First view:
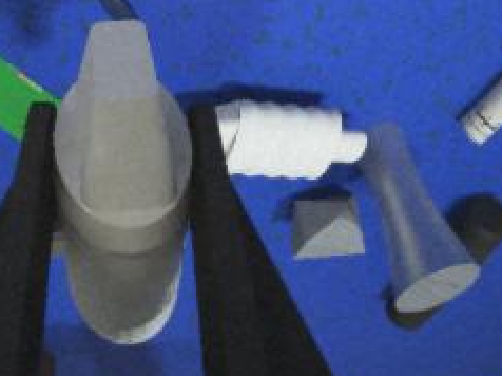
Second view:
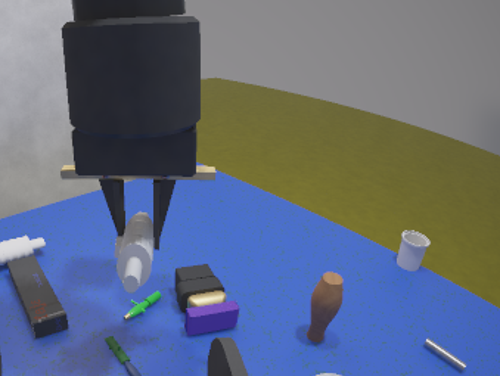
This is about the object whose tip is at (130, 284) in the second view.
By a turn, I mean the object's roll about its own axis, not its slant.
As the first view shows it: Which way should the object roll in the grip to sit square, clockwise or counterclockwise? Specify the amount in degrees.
5.6° clockwise
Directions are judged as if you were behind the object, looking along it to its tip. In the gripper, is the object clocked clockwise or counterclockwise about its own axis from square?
counterclockwise
